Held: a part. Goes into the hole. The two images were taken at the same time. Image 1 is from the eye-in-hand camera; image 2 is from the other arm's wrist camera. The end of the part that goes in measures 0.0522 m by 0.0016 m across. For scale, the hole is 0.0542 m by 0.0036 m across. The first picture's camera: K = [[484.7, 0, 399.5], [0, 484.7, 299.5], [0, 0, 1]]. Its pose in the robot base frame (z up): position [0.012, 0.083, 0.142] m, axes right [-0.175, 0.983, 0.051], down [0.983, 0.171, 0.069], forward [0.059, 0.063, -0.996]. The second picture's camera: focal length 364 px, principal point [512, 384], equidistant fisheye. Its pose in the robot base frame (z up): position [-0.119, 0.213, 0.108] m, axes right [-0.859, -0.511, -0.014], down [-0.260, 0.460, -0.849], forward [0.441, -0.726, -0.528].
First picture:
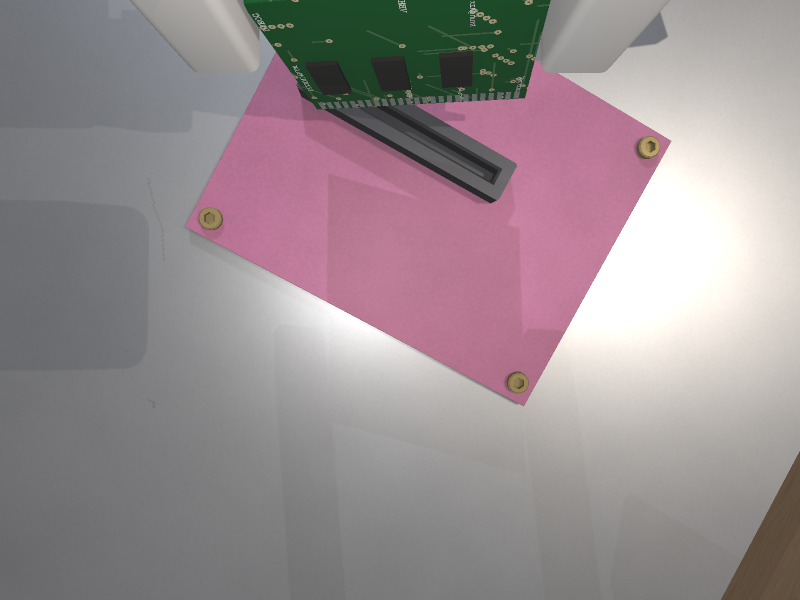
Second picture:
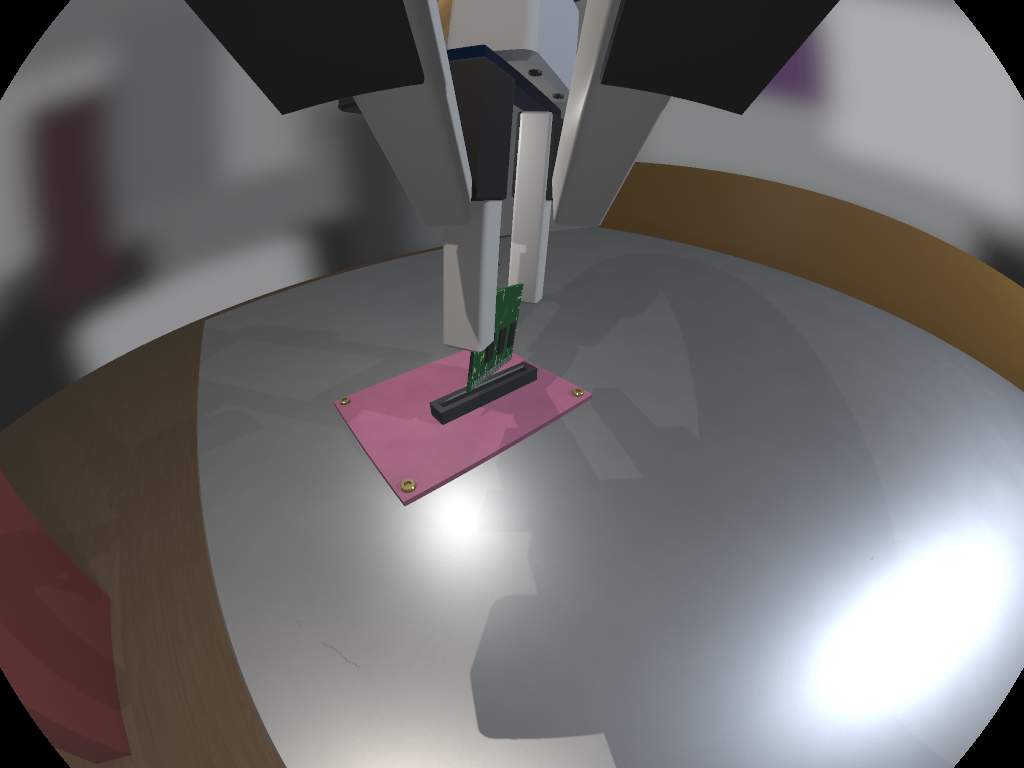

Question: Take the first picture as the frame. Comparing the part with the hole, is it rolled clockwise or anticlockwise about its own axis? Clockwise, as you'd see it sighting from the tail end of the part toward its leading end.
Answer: anticlockwise
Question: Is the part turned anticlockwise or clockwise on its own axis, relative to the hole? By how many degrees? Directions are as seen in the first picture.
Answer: anticlockwise, 28.3 degrees
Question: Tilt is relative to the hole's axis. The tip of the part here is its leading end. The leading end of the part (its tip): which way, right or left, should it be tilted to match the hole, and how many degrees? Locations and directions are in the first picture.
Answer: Left, 12.0°
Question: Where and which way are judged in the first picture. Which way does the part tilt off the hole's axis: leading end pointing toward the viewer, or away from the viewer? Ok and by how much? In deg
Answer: toward, 3.4 degrees
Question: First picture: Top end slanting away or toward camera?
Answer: away
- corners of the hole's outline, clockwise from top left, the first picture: [321, 68], [499, 169], [492, 181], [315, 80]
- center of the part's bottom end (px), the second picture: [491, 373]
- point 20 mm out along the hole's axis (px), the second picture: [484, 349]
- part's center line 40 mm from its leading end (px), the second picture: [503, 293]
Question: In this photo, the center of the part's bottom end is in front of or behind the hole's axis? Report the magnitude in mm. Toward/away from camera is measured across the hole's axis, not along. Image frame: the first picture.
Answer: behind, 4.1 mm
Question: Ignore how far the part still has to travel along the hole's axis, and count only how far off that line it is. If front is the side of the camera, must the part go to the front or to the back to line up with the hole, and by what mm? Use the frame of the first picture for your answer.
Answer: To the front, 4.1 mm.
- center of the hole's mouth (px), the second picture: [486, 384]
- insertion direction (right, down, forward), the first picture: [-0.05, -0.07, 1.00]
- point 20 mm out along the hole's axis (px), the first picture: [414, 100]
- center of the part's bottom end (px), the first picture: [418, 101]
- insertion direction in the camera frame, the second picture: [0.01, 0.85, 0.53]
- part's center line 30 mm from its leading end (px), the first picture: [402, 30]
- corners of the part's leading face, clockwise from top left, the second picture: [466, 391], [508, 359], [510, 359], [470, 392]
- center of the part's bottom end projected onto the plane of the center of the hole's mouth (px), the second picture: [492, 387]
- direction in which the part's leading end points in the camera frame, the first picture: [0.14, 0.04, 0.99]
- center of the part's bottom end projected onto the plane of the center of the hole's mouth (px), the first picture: [415, 111]
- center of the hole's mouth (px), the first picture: [408, 126]
